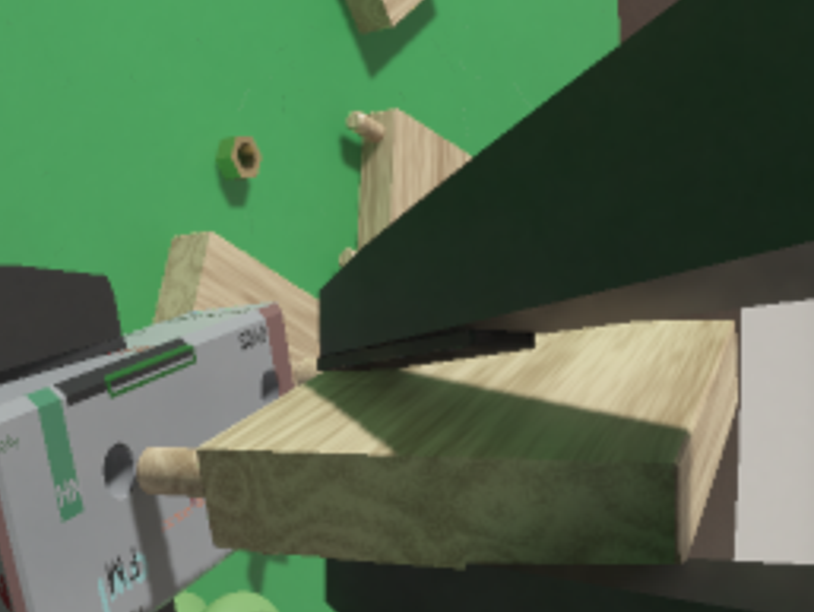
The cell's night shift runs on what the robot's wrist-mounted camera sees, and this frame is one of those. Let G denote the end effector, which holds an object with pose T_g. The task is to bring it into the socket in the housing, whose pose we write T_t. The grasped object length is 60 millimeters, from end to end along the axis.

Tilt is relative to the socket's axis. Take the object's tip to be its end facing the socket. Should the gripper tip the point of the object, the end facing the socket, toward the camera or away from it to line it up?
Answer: Toward the camera

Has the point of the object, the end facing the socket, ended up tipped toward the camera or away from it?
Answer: Away from it
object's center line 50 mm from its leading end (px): (621, 424)

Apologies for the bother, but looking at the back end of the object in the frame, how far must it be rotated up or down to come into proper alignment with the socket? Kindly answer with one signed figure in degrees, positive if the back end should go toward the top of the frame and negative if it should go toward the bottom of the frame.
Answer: +3°

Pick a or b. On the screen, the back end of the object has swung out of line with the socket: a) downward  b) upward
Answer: a

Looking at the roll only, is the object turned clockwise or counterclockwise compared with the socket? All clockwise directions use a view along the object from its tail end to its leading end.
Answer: counterclockwise

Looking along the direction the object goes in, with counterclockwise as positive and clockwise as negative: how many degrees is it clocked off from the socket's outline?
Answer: 3°

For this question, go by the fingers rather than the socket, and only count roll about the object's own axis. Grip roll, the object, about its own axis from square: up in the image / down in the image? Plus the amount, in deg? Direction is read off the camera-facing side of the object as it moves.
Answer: down, 19°

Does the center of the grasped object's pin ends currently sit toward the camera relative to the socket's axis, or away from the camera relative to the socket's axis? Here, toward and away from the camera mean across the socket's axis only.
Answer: away

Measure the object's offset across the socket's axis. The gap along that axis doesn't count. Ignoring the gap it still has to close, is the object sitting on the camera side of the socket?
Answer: No
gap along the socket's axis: 0.3 cm
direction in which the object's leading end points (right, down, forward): [-0.85, -0.01, 0.53]
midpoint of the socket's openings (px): (204, 426)
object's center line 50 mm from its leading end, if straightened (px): (624, 397)
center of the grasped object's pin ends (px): (234, 418)
